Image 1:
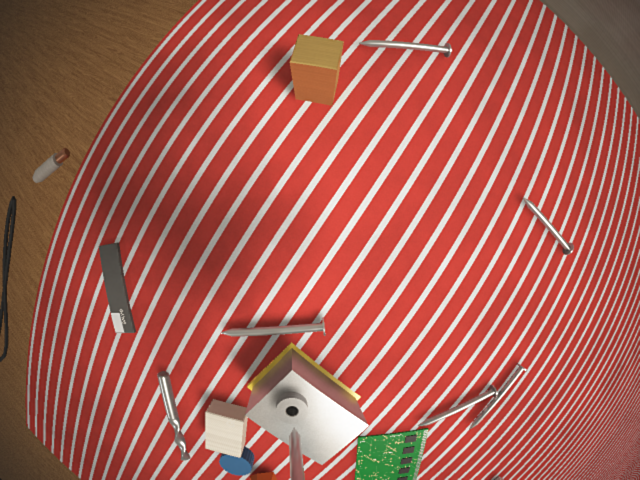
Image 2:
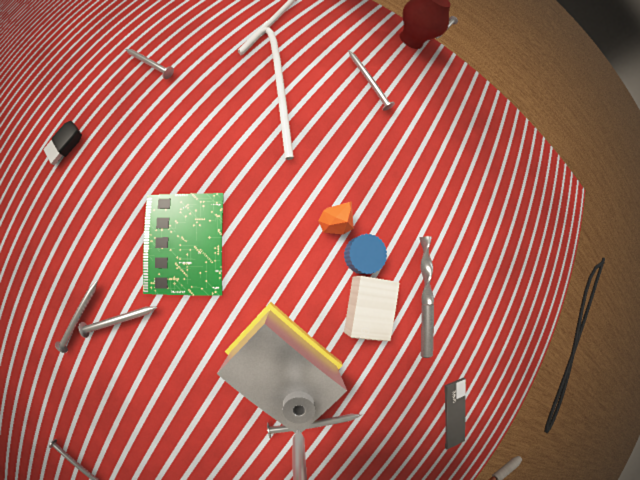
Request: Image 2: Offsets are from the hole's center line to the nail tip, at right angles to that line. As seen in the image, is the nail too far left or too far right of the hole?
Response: Too far left
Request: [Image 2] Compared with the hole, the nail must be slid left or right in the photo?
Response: Right
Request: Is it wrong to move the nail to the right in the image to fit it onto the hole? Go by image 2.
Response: No
